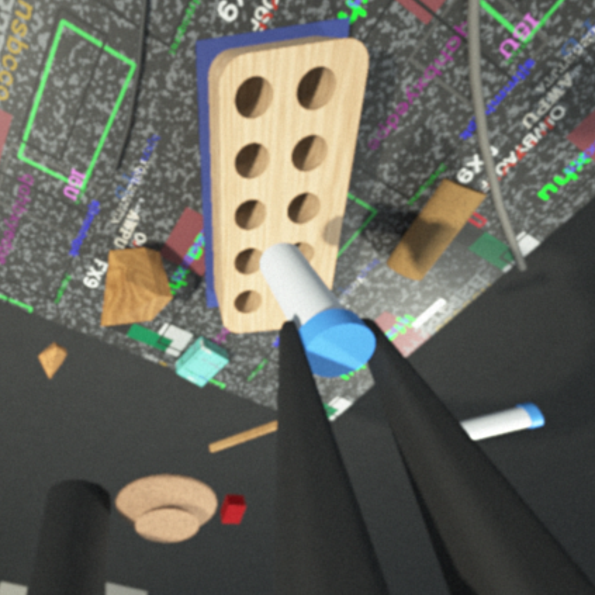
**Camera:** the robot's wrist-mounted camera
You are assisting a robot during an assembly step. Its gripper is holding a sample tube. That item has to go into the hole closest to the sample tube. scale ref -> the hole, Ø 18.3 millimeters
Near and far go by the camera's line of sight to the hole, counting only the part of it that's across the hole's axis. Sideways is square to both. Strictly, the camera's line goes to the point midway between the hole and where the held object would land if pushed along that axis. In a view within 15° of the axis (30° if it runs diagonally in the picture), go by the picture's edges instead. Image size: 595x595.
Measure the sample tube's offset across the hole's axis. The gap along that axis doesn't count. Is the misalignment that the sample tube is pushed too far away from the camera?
No

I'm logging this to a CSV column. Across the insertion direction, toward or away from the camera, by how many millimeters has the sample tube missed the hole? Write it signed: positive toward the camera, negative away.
3

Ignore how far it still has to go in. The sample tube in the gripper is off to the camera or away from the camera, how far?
To the camera, 3 mm.

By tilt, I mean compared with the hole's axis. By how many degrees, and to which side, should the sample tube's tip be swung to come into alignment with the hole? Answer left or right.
1.7 degrees, right

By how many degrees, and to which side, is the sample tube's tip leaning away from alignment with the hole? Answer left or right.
1.7 degrees, left

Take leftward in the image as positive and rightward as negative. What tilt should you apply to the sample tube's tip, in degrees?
-1.7°

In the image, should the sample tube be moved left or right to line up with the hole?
Left

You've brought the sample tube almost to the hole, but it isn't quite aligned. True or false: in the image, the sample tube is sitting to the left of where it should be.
False

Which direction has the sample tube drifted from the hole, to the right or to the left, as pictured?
It has drifted to the right.
